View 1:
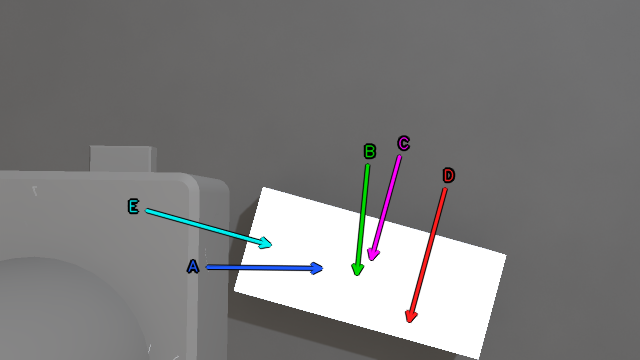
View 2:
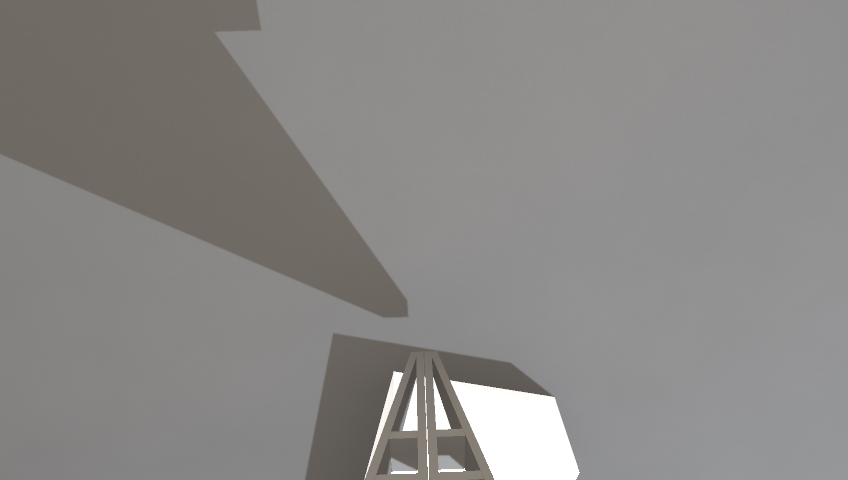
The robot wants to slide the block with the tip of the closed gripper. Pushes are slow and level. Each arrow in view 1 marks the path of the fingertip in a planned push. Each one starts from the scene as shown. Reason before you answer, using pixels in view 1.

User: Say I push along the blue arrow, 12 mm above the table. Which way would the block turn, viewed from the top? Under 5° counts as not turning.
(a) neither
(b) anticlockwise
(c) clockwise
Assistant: Center of mass: (367, 269)
Path: (207, 267) to (320, 268)
The line of the push goes through the center of mass.
That leaves almost no lever to turn it.
Answer: a

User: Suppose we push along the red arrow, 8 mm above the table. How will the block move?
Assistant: Center of mass: (367, 269)
Path: (445, 189) to (409, 320)
Looking along the push, its line passes 26 mm left of the center of mass.
Pushing on the left turns it clockwise.
Answer: It slides, and turns clockwise by about 40° (seen from above).
